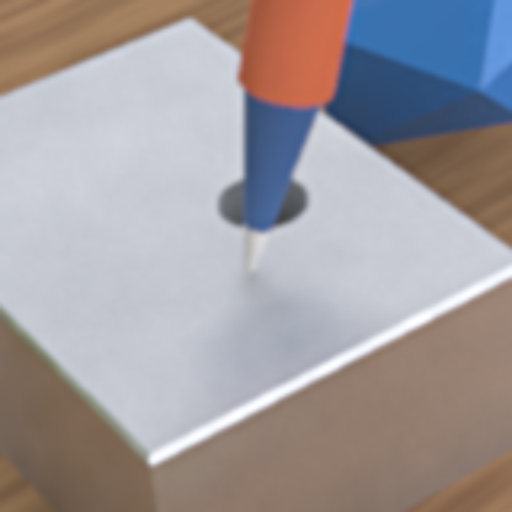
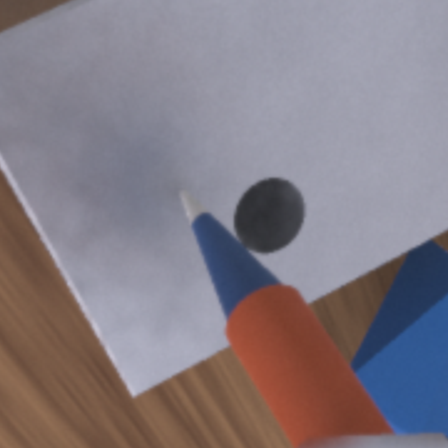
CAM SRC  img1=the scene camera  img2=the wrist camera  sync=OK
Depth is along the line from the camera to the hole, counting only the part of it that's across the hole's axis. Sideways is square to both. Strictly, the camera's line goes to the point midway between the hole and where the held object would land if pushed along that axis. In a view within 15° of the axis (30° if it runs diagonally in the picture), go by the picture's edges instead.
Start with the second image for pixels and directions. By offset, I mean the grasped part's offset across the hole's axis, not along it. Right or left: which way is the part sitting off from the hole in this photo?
left

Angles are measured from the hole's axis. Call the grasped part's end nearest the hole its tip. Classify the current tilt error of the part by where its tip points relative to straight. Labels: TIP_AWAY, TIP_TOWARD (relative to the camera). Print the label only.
TIP_TOWARD

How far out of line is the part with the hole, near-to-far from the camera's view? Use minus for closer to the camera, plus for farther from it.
-15.5 mm
